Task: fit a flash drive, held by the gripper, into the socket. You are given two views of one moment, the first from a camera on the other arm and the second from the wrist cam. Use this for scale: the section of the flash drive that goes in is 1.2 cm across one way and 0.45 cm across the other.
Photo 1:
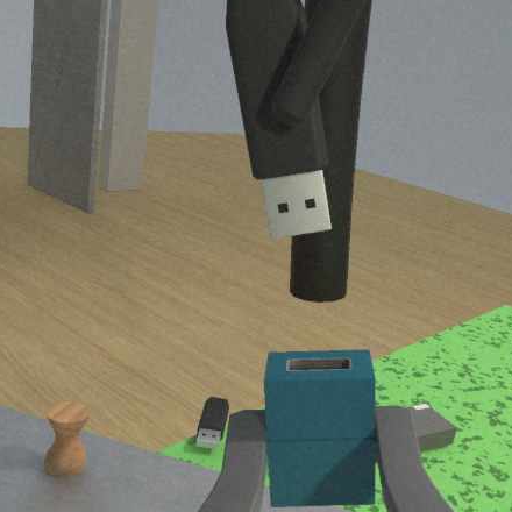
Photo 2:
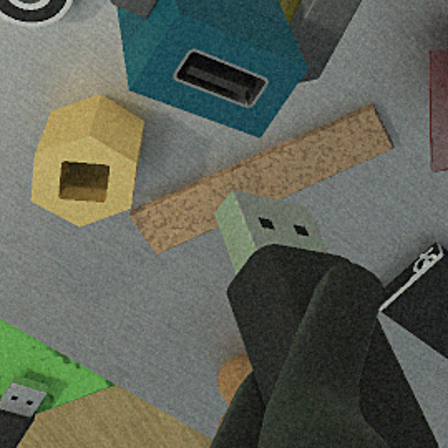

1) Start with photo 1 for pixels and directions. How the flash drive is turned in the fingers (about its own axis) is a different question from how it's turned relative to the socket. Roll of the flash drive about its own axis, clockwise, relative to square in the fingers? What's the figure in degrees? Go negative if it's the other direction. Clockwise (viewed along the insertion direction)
0
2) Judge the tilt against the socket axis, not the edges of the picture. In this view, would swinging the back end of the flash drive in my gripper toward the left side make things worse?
Yes
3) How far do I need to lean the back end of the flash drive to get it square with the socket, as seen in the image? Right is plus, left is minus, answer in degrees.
7°
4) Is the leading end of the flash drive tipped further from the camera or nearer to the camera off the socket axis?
nearer
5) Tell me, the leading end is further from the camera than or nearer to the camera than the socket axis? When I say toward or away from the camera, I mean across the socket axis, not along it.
further
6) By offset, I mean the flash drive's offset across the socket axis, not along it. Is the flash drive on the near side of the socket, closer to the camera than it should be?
No
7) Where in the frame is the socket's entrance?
[319, 364]
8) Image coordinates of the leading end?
[301, 232]
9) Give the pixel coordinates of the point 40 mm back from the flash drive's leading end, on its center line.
[266, 20]
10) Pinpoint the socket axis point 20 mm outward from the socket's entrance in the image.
[316, 271]
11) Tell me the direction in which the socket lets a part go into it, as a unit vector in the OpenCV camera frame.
[0.03, 0.96, 0.29]
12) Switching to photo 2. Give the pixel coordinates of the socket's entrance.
[221, 79]
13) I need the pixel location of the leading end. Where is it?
[262, 209]
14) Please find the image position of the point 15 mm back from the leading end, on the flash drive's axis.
[297, 293]
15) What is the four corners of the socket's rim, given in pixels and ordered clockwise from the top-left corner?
[192, 50], [266, 80], [249, 106], [174, 77]
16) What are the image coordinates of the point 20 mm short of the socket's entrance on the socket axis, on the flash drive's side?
[244, 155]
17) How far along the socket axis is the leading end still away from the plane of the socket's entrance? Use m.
0.0274 m
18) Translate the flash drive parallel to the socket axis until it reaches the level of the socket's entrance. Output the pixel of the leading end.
[229, 98]
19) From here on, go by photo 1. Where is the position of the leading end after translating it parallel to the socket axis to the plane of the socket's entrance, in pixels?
[305, 359]
